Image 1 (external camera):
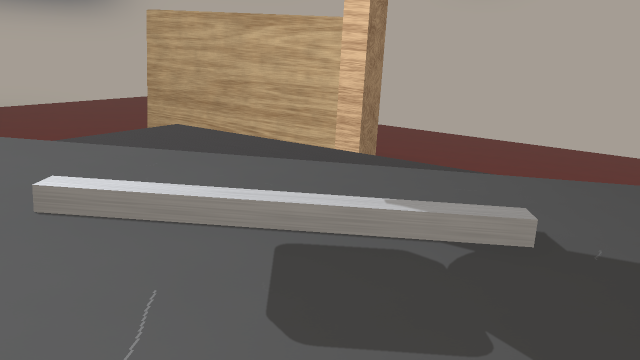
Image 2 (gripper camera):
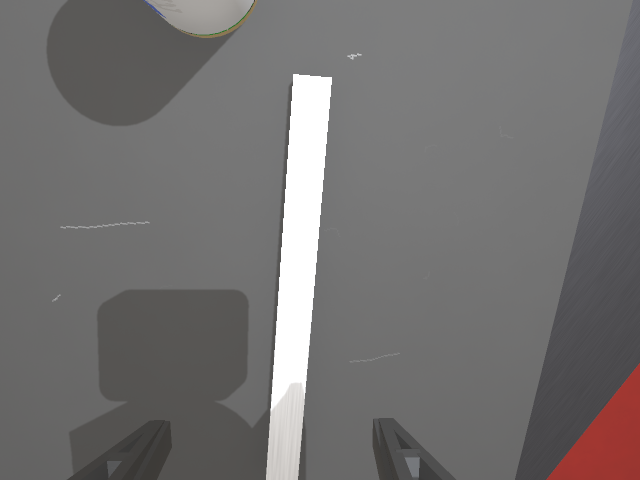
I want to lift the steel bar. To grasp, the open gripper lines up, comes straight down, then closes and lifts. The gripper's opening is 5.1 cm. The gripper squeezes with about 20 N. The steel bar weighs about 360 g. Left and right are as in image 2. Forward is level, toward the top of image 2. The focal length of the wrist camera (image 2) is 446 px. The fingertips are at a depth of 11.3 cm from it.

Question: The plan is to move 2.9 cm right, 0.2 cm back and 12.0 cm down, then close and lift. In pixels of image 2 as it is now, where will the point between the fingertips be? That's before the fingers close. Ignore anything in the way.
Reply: (348, 293)

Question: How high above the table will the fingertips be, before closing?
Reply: 0.6 cm

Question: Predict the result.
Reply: A finger hits the steel bar on the way in.
